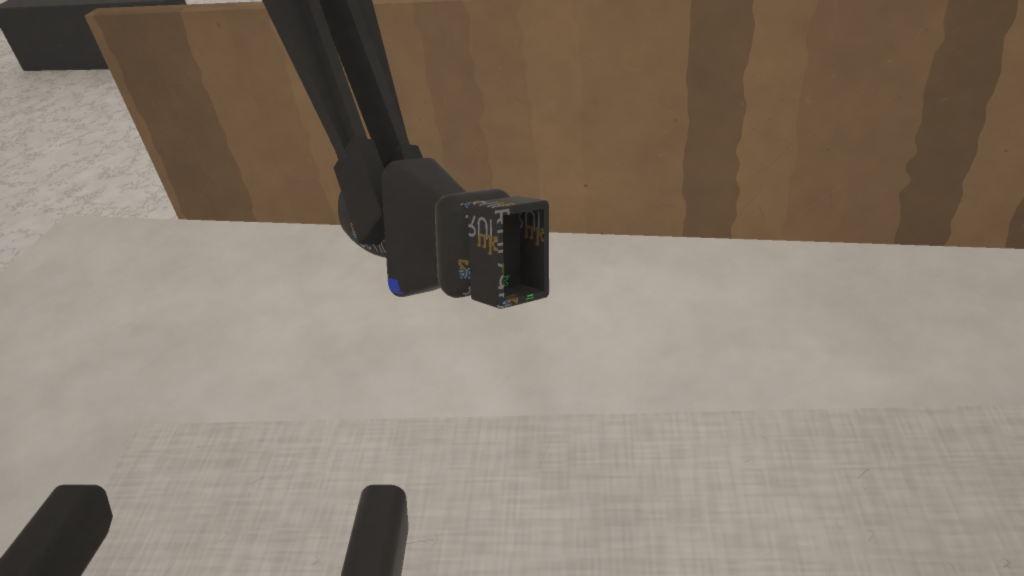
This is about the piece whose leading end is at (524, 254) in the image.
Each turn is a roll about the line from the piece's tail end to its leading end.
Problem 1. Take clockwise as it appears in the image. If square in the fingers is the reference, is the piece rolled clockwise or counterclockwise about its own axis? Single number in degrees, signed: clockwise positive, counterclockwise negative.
-10
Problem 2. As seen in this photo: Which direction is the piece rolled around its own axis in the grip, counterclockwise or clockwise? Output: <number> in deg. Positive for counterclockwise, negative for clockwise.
10
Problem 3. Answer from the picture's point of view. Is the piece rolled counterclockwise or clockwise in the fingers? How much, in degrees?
10 degrees counterclockwise
